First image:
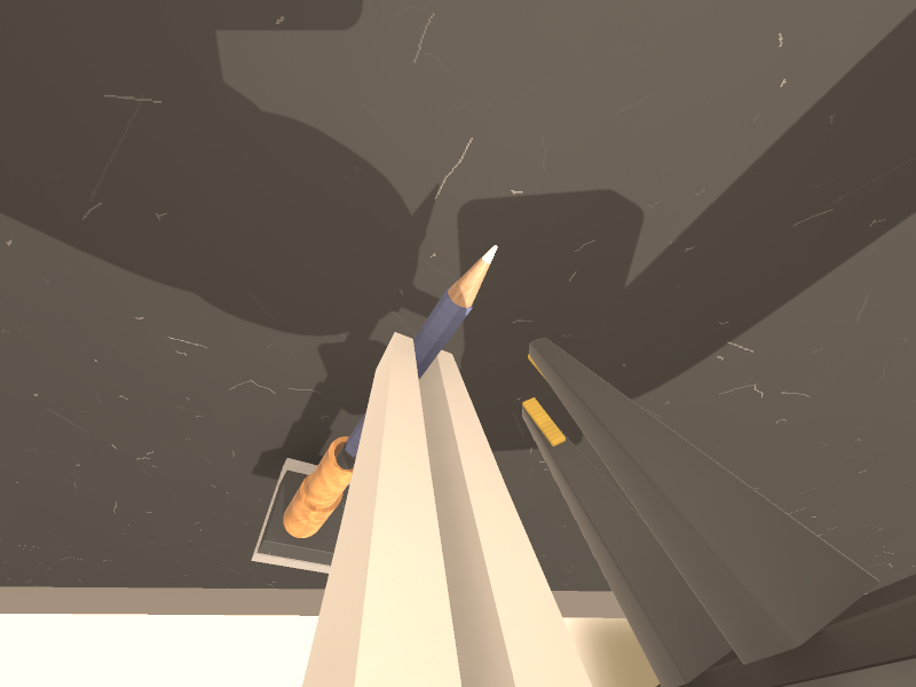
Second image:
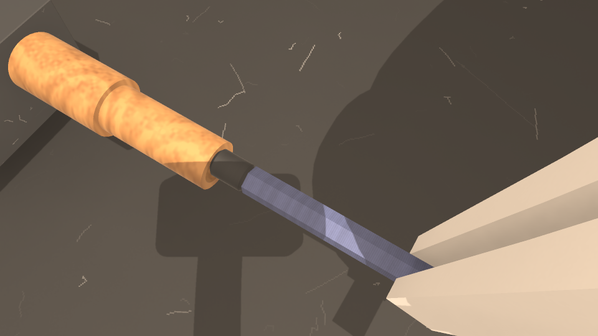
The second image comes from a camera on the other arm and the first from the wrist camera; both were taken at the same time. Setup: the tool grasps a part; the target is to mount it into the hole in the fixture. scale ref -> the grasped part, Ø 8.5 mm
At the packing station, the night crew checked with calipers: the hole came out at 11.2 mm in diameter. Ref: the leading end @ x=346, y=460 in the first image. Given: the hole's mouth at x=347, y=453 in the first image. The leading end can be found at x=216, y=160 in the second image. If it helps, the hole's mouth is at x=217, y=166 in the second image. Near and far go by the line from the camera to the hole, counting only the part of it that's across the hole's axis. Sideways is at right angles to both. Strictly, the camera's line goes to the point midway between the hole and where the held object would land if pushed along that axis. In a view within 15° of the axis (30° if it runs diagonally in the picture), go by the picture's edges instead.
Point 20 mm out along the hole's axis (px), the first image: x=364, y=429
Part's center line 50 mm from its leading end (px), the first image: x=394, y=392
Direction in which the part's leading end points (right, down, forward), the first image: [-0.48, 0.63, 0.61]
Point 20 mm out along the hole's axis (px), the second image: x=275, y=199
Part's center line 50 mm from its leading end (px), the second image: x=371, y=249
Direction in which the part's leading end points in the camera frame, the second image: [-0.85, -0.48, 0.21]
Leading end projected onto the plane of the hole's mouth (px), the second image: x=216, y=160
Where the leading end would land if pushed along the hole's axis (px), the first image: x=345, y=461

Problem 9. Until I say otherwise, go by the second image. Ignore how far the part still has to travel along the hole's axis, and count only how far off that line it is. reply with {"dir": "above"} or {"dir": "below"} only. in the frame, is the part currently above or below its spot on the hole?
{"dir": "above"}

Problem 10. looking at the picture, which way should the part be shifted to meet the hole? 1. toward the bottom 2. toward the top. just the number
1

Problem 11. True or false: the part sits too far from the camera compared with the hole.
False

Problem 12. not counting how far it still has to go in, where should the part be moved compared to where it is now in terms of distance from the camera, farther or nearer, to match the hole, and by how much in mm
farther, 3.2 mm

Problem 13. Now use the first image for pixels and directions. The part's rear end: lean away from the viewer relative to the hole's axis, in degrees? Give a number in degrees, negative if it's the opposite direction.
0

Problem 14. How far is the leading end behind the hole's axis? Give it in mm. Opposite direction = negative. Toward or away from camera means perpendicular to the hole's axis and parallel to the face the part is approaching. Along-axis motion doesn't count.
-3.3

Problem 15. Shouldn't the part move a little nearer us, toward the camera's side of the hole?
No
